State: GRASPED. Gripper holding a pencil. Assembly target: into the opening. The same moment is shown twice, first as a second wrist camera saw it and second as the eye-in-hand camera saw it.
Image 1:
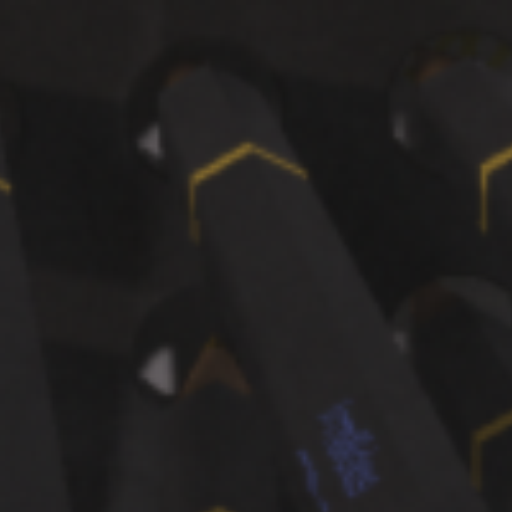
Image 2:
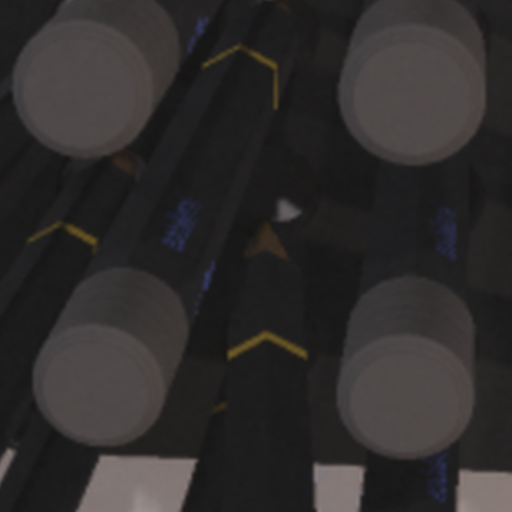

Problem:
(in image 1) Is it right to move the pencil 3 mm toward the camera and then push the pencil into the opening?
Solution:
Not yet. That move goes the wrong way. Swing the pencil's rear end 6.3° right and 2.1° away from the camera, pivoting on its leading end. Shift the pencil 3 mm away from the camera. Then push it straight in.
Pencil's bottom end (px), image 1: (215, 341)
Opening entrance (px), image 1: (209, 357)
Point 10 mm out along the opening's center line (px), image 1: (223, 397)
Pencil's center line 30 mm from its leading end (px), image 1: (217, 474)
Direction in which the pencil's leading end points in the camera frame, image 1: [0.00, -0.50, 0.87]
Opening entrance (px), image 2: (268, 192)
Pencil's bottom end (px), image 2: (264, 224)
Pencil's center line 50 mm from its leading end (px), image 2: (267, 381)
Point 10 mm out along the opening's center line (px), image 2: (259, 216)
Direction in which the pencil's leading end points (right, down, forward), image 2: [0.00, -0.50, 0.87]
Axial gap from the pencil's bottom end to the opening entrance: 4 mm
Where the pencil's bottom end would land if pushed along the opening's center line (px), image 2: (268, 213)
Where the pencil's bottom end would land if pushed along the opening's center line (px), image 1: (209, 324)
